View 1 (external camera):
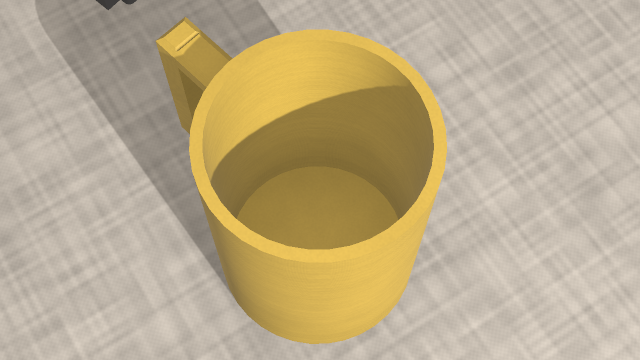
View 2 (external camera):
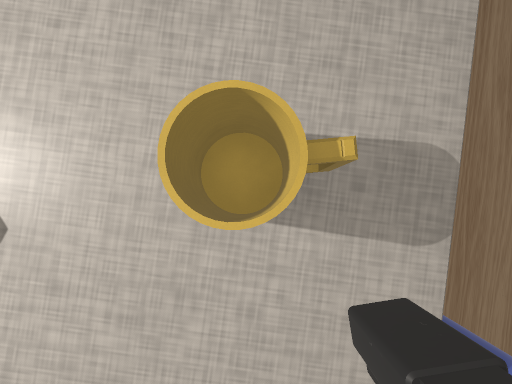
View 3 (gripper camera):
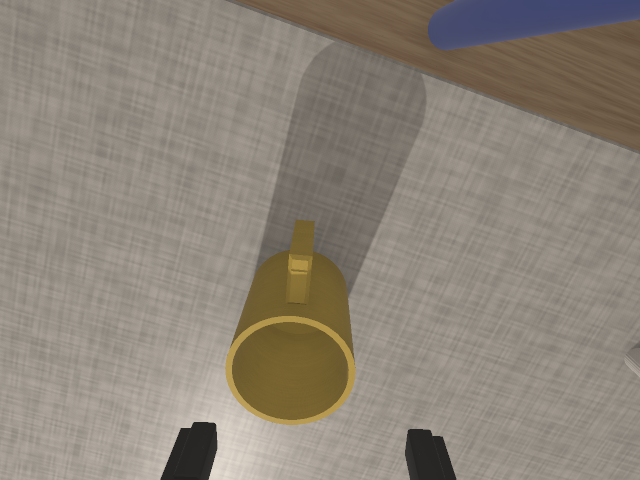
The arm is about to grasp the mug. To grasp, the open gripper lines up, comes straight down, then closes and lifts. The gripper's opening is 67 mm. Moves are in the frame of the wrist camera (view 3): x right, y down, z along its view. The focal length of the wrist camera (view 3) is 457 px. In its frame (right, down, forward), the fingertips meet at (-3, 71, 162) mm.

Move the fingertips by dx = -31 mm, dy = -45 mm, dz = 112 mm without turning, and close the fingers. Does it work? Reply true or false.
false
